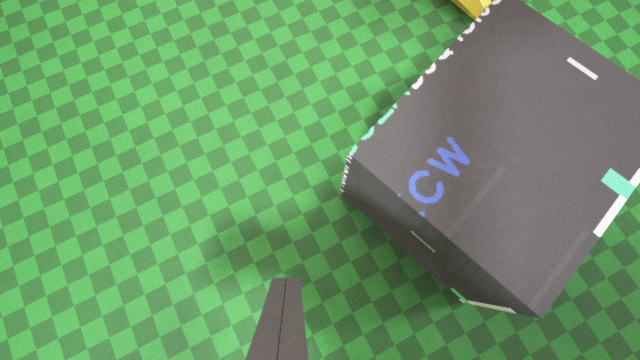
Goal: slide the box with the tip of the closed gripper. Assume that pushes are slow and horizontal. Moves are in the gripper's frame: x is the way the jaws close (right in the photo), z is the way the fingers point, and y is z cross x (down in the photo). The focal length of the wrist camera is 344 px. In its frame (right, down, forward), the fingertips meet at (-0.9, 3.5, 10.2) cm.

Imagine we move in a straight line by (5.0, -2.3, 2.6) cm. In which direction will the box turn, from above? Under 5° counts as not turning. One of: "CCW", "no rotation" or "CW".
no rotation

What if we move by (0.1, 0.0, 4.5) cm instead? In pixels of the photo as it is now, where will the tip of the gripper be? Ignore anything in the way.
(298, 205)

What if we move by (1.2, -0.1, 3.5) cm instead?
(327, 220)

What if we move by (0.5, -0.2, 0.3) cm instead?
(304, 285)

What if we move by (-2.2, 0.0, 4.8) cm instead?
(244, 201)
